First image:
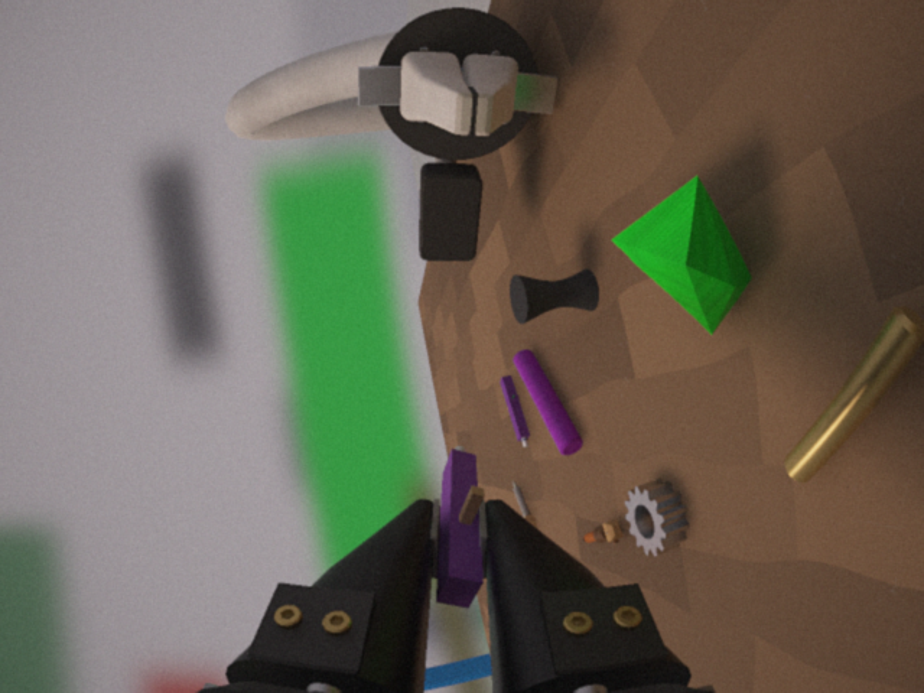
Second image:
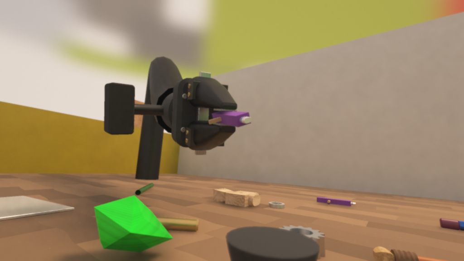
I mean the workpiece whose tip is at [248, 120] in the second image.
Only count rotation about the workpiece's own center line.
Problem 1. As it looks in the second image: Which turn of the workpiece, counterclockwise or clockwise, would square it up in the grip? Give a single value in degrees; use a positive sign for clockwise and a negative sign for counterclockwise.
18.2

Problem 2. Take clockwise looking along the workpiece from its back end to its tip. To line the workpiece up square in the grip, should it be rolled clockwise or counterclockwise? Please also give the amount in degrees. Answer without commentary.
counterclockwise, 18.2°

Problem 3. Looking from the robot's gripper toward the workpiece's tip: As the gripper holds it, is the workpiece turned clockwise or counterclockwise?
clockwise
